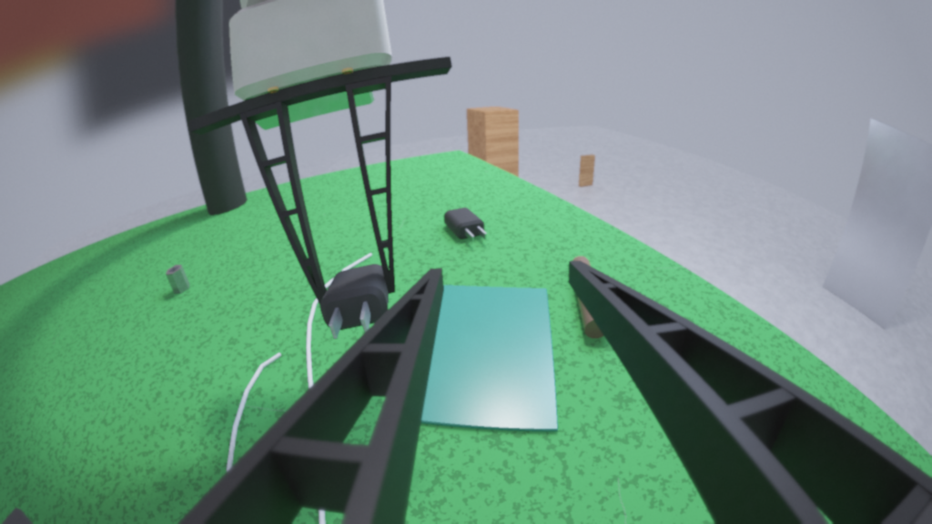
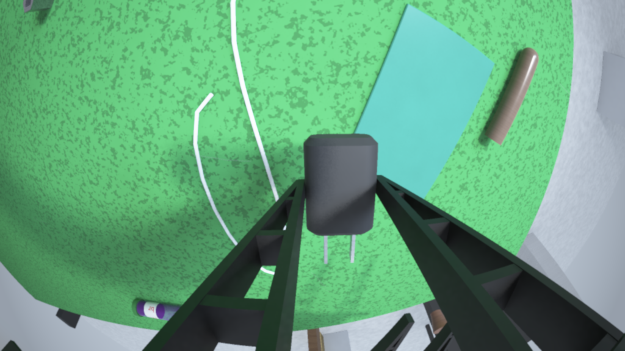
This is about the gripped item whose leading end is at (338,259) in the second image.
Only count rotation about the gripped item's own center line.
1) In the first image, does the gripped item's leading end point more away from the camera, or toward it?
toward
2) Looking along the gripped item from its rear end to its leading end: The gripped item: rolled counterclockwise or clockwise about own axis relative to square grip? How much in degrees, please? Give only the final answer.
0 deg
